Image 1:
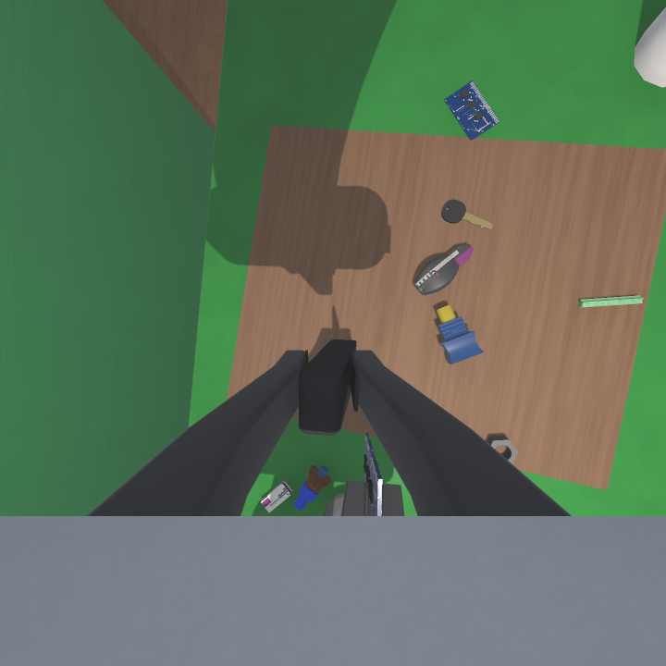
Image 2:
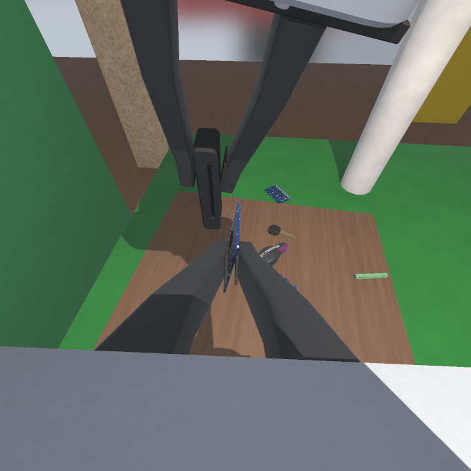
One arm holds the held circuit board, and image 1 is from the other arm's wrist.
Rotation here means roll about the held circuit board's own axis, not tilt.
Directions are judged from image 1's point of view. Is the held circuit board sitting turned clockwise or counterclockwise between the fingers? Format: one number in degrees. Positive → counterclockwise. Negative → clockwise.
+7
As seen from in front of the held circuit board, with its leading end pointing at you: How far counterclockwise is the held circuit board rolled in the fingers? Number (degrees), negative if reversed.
+7
